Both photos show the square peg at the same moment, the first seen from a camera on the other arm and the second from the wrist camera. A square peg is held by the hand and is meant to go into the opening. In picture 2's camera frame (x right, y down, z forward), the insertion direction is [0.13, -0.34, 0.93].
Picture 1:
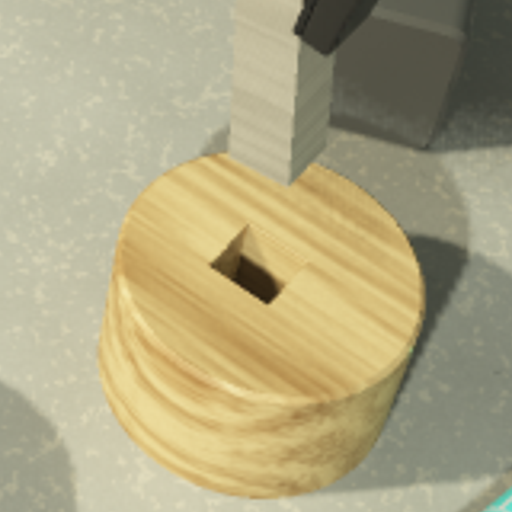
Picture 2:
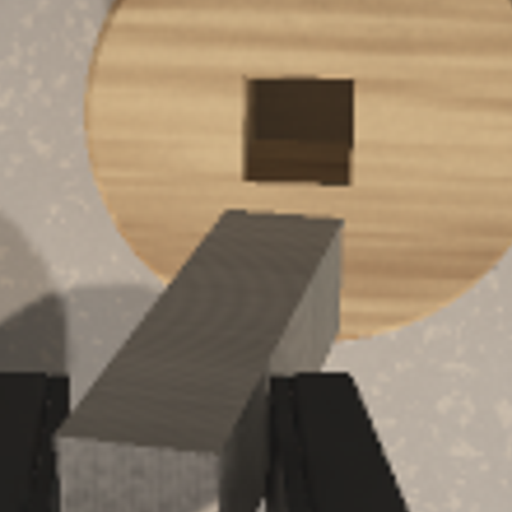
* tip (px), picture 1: (277, 152)
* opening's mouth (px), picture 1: (258, 263)
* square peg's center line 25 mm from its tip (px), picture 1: (287, 11)
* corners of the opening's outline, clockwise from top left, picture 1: (248, 223), (307, 261), (268, 305), (209, 265)
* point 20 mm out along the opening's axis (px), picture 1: (282, 175)
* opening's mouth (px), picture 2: (298, 130)
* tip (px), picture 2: (283, 270)
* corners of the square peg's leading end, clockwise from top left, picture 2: (226, 208), (343, 218), (339, 330), (224, 319)
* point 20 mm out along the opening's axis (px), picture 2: (289, 193)
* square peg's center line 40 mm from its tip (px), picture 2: (146, 502)
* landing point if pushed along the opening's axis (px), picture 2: (297, 168)
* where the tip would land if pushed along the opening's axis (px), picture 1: (243, 278)
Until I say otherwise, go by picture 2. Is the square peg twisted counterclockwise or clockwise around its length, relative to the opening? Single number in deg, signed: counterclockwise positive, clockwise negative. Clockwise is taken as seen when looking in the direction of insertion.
0
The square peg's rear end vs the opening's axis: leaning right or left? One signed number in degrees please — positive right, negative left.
-8
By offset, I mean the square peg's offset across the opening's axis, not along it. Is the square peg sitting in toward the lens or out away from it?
out
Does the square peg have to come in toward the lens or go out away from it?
in
